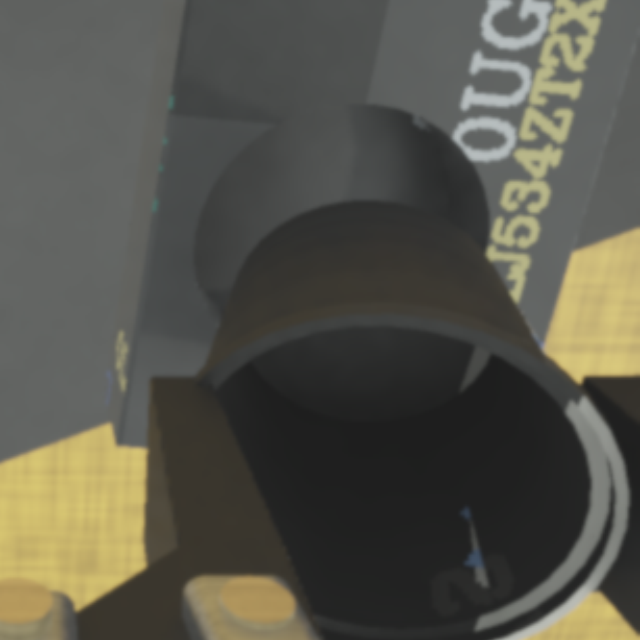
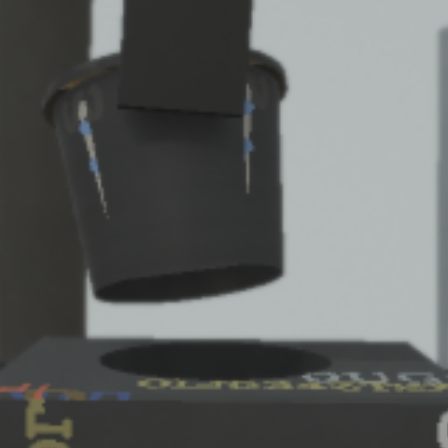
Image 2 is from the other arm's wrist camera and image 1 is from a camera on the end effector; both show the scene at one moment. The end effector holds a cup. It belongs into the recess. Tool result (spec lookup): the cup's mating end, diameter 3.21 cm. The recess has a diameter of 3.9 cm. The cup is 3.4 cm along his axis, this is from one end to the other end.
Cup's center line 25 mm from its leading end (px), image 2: (171, 142)
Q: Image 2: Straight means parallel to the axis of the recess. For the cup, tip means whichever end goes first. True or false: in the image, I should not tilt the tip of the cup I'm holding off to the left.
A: False
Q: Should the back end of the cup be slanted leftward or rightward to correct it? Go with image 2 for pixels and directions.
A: It should be slanted rightward.
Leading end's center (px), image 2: (189, 285)
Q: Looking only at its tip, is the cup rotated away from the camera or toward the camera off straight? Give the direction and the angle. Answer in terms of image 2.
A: Toward the camera, 15°
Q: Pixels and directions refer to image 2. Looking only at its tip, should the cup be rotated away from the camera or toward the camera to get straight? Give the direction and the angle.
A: Away from the camera, 15°
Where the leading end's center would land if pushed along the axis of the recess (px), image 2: (188, 358)
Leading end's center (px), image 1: (363, 317)
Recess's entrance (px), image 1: (340, 246)
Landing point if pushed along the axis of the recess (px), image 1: (333, 276)
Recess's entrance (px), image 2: (215, 359)
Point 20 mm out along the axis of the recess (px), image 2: (216, 240)
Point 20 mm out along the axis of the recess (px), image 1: (394, 311)
